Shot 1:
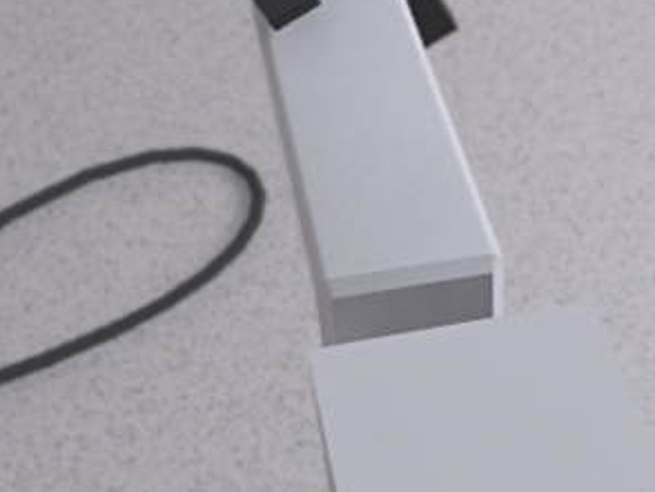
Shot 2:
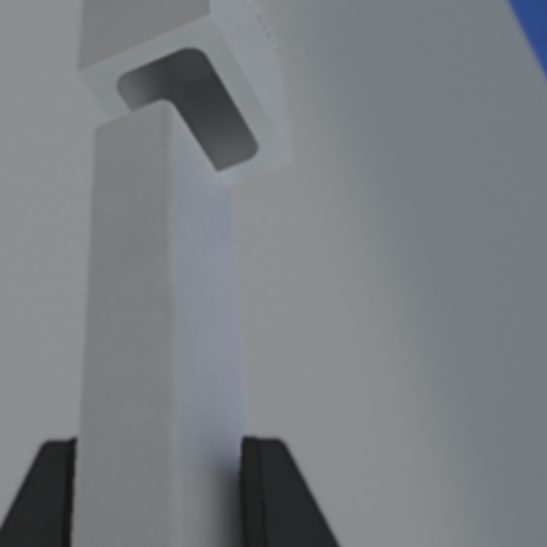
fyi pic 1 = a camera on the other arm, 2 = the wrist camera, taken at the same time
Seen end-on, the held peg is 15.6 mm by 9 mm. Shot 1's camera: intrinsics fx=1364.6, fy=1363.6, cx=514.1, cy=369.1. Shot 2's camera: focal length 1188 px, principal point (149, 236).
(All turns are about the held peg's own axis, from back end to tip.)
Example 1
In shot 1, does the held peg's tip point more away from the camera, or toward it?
toward
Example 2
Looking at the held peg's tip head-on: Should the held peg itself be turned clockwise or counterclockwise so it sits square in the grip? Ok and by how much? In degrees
27.2° counterclockwise
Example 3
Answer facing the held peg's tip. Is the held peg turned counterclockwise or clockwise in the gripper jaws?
clockwise
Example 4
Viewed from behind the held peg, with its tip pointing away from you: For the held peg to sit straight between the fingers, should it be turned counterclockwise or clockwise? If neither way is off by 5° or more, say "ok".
clockwise
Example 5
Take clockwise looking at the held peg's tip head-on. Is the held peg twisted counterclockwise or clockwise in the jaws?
clockwise
